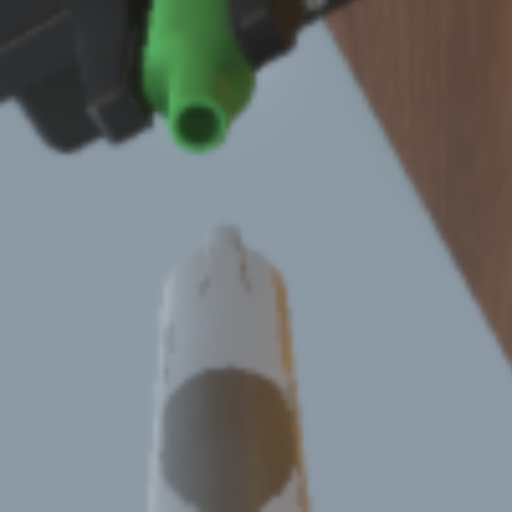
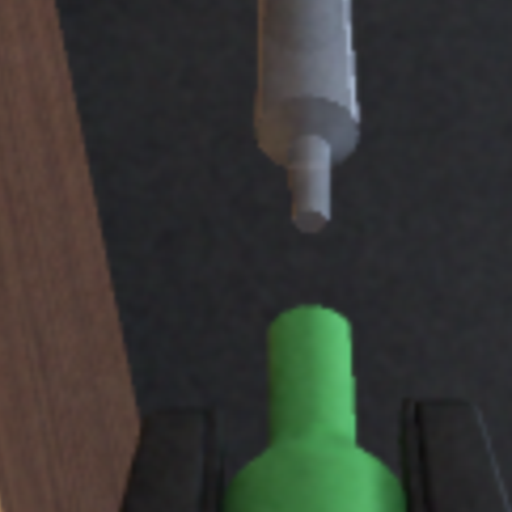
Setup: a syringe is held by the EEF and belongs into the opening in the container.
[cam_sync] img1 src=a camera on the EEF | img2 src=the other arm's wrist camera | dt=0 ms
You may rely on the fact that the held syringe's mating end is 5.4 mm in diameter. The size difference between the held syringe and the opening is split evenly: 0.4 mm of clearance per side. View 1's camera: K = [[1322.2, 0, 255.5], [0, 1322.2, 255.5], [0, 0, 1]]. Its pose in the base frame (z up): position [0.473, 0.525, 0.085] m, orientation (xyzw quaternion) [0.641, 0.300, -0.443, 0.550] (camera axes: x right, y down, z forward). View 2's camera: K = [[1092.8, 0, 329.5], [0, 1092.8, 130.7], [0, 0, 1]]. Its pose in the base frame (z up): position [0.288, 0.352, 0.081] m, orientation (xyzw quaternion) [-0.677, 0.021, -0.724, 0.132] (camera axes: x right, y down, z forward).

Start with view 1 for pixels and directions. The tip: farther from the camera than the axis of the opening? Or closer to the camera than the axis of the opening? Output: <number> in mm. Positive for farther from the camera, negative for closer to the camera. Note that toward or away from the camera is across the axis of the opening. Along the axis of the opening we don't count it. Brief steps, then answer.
View 1: tip at (224, 239), opening at (198, 125)
View 2: tip at (310, 221), opening at (309, 329)
Let g be the gap along the axis, d the offset away from view 1's camera, and s the offset to the right in view 1
s ≈ 3.5 mm
In view 1 it looks 14.3 mm out along the axis: 0.35 g + 0.94 d - 0.03 s = 14.3
In view 2 it looks 13.6 mm out along the axis: 0.8 g - 0.52 d - 0.3 s = 13.6
Solving: g = 22.8 mm, d = 6.8 mm
Final answer: +6.8
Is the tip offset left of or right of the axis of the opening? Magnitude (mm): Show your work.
Tip at (224, 239), opening at (198, 125)
Gap along the axis ≈ 22.7 mm
Pushed straight in, it lands at (222, 171)
Its miss has a component of 24.8 px right
Scale that way ≈ 7.07 px/mm
Offset = 24.8 / 7.07 = 3.5 mm
Final answer: 3.5 mm right
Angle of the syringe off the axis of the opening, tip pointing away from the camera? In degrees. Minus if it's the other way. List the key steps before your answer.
Tip at (224, 239)
50 mm back along its center line: (228, 468)
If it were straight, that would be at (228, 468)
The difference has a component of 0.0 px closer to the camera
At about 8.87 px/mm, that's 0.0 / 8.87 = 0.0 mm
Its rear end leans asin(0.0 / 50) = 0° that way
Final answer: 0
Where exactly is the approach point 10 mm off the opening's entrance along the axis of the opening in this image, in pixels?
(197, 151)
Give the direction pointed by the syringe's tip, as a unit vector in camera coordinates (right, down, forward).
[-0.03, -0.44, 0.90]
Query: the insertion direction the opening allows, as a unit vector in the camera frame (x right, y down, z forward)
[-0.03, -0.44, 0.90]
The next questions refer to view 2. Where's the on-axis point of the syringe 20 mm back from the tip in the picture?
(307, 117)
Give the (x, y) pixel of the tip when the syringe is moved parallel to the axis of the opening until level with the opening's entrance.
(314, 370)
